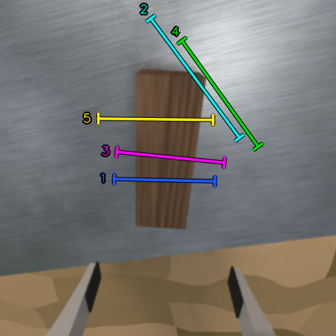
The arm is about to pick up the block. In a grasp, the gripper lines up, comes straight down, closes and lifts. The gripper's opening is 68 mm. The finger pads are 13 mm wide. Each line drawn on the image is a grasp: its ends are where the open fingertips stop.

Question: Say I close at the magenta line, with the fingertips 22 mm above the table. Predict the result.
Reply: It's held firmly, and lifts cleanly.
